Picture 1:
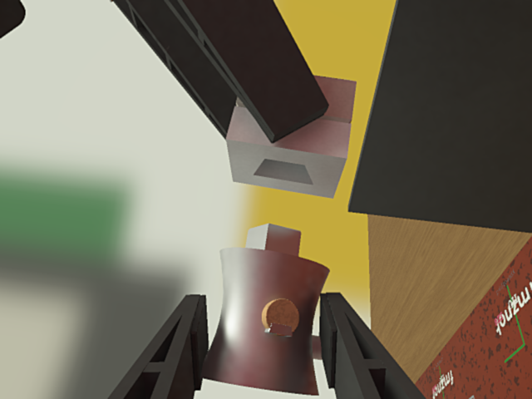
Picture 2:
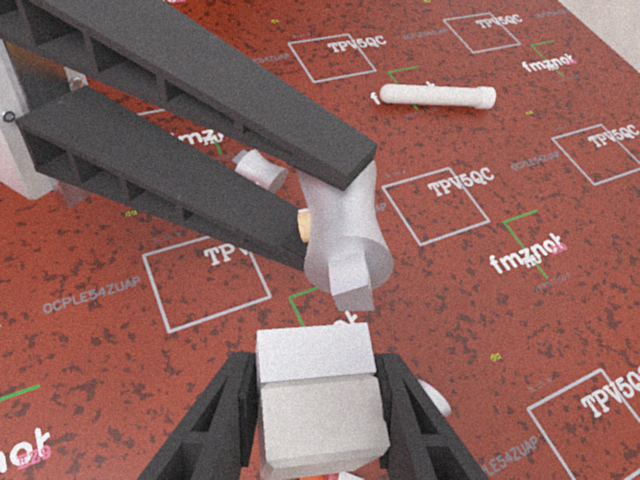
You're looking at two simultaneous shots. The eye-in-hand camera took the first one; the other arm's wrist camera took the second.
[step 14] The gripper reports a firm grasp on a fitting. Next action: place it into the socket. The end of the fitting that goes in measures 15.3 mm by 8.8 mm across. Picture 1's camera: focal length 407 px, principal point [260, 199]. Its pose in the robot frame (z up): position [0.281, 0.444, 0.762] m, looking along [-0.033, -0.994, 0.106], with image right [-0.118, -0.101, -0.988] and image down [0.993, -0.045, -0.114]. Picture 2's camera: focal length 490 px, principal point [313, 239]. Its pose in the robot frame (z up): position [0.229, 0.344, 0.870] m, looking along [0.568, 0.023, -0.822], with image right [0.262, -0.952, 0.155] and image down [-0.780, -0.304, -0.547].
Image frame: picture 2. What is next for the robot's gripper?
Tilt the fitting's back end 3 degrees to the left and 3 degrees nearer to the camera, pivoting on its tip. Twist it 19 degrees anticlockwise, as seen from its back end. Move the fitting 12.5 mm to the left and 3.9 mm nearer to the camera. Then guide it straight in.
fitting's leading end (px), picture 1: [279, 230]
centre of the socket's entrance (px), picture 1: [283, 171]
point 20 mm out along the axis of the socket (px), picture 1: [269, 244]
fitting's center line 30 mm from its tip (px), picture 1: [263, 346]
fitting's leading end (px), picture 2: [353, 300]
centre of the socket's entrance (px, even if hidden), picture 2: [304, 349]
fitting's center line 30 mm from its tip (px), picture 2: [340, 200]
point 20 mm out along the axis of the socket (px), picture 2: [295, 268]
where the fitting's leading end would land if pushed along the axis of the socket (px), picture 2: [361, 346]
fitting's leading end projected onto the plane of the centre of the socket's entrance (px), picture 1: [286, 194]
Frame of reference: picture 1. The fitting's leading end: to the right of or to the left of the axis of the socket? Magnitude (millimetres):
right, 1.8 mm
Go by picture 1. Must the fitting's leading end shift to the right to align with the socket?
no
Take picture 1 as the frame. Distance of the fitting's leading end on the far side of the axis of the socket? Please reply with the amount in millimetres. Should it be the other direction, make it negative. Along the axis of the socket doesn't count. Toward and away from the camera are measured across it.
12.9
